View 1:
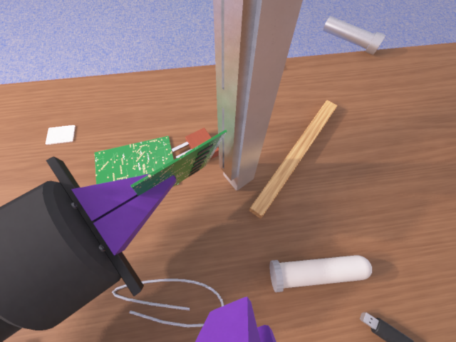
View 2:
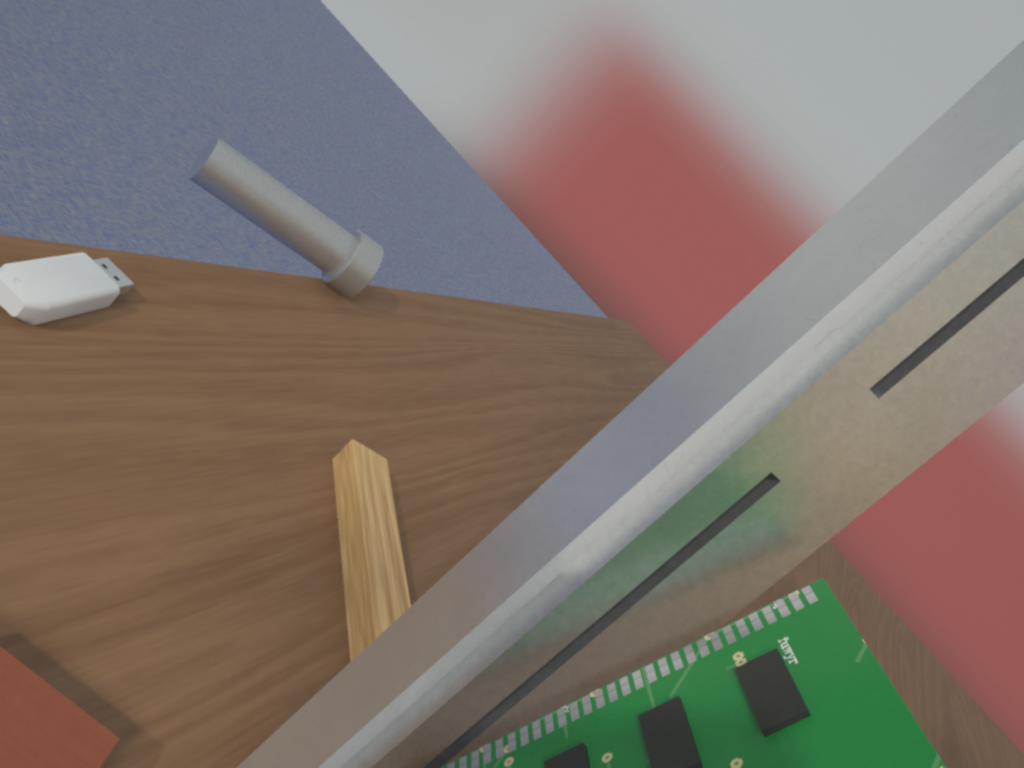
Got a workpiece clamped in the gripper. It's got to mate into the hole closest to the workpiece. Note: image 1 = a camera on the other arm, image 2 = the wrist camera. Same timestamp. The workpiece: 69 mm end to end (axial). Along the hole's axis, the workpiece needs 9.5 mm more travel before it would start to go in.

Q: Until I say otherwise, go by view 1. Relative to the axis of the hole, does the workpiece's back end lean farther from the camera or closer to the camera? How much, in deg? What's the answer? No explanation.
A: 3 deg closer
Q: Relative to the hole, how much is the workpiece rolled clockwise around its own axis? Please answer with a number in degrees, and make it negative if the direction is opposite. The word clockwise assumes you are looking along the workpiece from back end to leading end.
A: 17
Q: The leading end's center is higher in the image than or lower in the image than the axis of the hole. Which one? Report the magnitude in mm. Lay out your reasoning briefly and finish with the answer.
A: Leading end at (213, 151), hole at (223, 144)
Gap along the axis ≈ 9.5 mm
Pushed straight in, it lands at (223, 145)
Its miss has a component of 1.2 px down in the image
Scale that way ≈ 1.19 px/mm
Offset = 1.2 / 1.19 = 1.0 mm
Answer: 1.0 mm lower
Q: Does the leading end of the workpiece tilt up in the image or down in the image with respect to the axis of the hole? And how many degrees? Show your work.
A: Leading end at (213, 151)
30 mm back along its center line: (183, 170)
If it were straight, that would be at (183, 170)
The difference has a component of 0.6 px up in the image
At about 1.26 px/mm, that's 0.6 / 1.26 = 0.5 mm
Its back end leans asin(0.5 / 30) = 1° that way, so its leading end points down in the image
Answer: 1 deg down
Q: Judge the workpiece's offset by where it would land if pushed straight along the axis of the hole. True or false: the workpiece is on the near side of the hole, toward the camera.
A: False
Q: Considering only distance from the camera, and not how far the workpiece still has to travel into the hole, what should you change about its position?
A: Move it closer to the camera
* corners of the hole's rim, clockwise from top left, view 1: (222, 108), (223, 110), (223, 168), (222, 166)
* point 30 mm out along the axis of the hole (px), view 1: (193, 163)
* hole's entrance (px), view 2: (545, 671)
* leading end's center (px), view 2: (534, 725)
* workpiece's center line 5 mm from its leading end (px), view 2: (537, 749)
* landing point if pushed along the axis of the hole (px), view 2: (533, 680)
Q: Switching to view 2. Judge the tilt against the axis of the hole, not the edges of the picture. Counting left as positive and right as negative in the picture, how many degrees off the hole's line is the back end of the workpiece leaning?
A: -3°
